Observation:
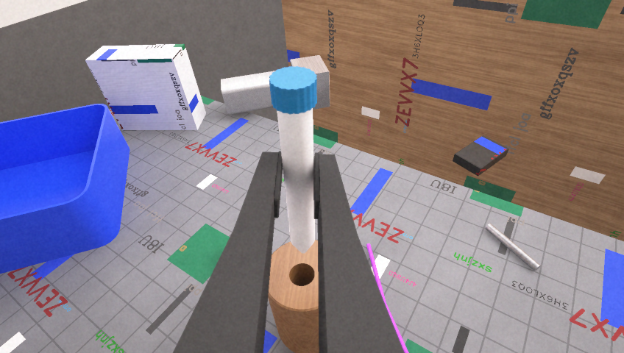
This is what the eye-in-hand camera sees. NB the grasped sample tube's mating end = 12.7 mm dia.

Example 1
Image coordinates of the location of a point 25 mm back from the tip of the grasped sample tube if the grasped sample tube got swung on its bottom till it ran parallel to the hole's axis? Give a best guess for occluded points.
(299, 220)
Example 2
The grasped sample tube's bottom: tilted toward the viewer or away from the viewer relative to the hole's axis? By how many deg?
1° away
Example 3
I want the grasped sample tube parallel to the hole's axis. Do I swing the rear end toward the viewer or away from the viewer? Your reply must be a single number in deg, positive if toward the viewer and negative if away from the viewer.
-1
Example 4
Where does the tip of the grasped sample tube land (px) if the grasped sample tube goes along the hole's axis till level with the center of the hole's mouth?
(306, 271)
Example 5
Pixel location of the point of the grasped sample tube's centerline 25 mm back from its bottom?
(301, 221)
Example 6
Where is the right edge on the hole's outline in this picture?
(314, 272)
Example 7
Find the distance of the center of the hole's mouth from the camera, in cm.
20.4 cm
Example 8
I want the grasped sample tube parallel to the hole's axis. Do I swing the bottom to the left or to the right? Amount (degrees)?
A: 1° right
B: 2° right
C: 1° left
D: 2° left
B
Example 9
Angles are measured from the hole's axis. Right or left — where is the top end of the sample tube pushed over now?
It is pushed over to the right.
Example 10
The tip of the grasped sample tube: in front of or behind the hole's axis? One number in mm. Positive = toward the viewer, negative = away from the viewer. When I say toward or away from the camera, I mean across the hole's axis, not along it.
-1
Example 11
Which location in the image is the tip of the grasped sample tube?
(303, 250)
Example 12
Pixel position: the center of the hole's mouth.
(301, 274)
